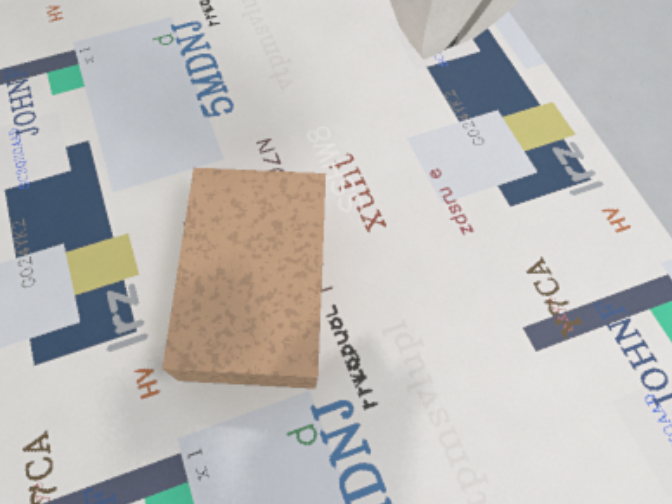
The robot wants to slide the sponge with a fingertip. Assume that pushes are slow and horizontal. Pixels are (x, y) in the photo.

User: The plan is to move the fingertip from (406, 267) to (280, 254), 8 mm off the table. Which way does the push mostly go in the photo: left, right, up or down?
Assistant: left

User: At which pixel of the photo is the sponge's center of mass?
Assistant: (253, 275)

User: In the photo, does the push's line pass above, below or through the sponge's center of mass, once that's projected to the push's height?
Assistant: Above it

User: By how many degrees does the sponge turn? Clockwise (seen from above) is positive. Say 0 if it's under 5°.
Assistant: -27
